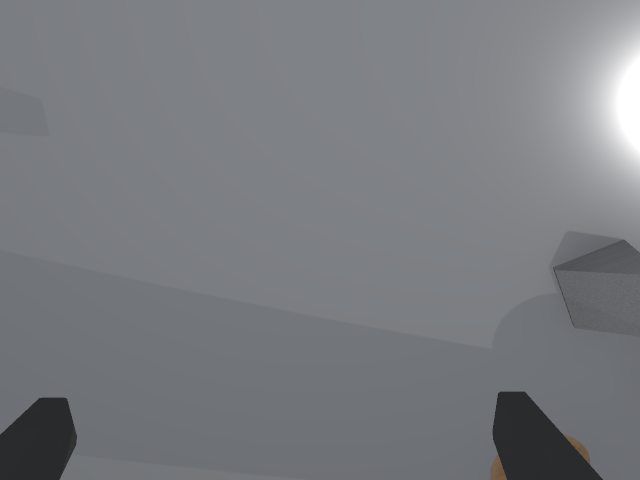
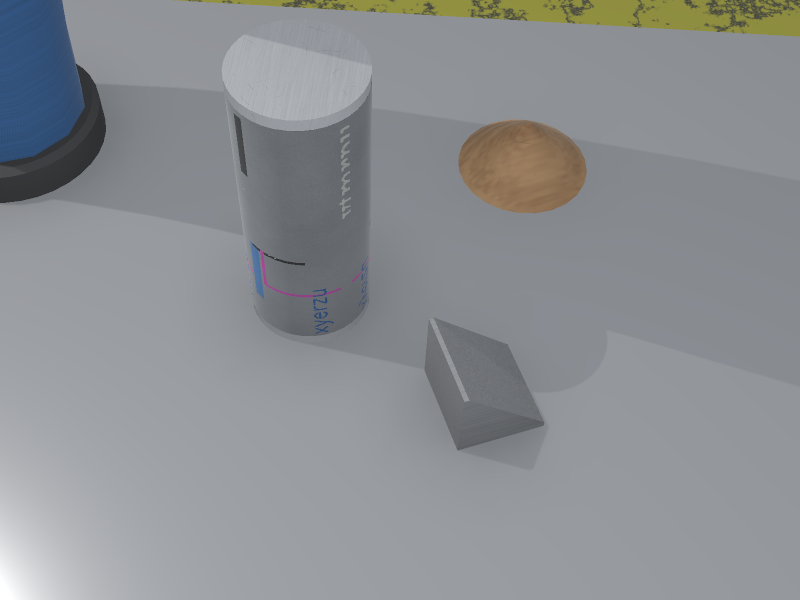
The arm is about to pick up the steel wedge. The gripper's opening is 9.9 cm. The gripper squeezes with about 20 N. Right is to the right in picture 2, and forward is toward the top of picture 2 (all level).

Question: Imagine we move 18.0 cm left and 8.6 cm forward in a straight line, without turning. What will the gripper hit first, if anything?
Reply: Nothing
